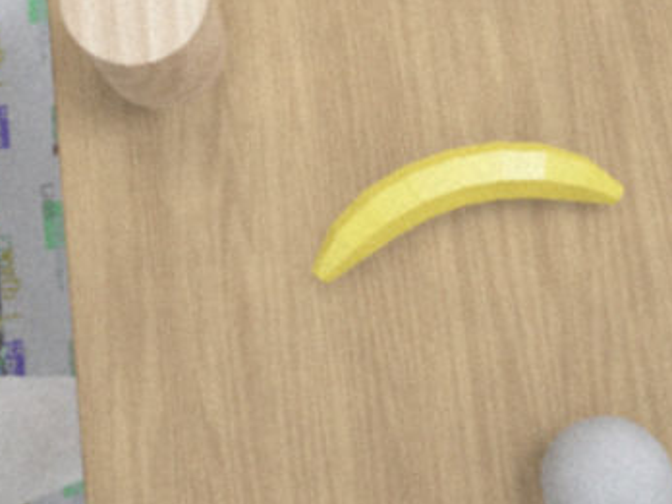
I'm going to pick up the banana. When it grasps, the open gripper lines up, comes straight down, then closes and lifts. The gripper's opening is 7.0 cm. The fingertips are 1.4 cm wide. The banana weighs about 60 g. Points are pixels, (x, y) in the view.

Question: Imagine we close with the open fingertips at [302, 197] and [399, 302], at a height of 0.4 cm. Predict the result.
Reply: It's held firmly, and lifts cleanly.
